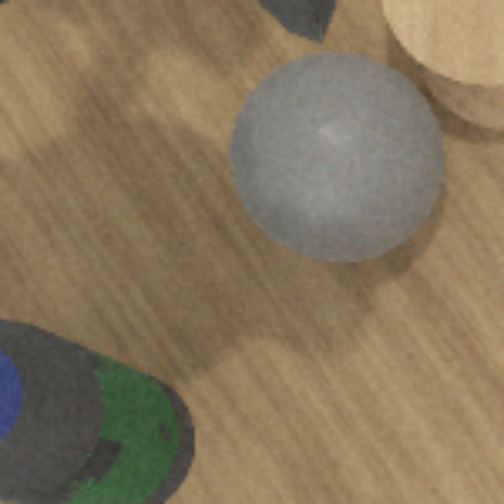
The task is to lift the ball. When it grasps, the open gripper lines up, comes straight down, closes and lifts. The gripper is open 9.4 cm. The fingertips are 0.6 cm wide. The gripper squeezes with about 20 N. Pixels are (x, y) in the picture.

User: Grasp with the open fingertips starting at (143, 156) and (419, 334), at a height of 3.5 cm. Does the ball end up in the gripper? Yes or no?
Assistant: No
